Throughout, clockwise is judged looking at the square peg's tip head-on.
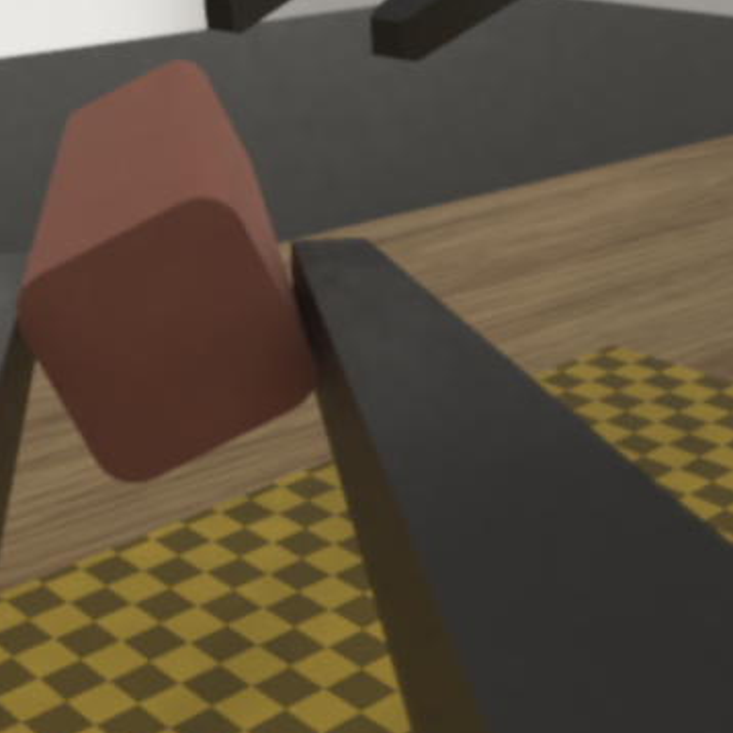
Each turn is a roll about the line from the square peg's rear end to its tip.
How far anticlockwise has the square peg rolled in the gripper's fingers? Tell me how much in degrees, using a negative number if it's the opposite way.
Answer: -25
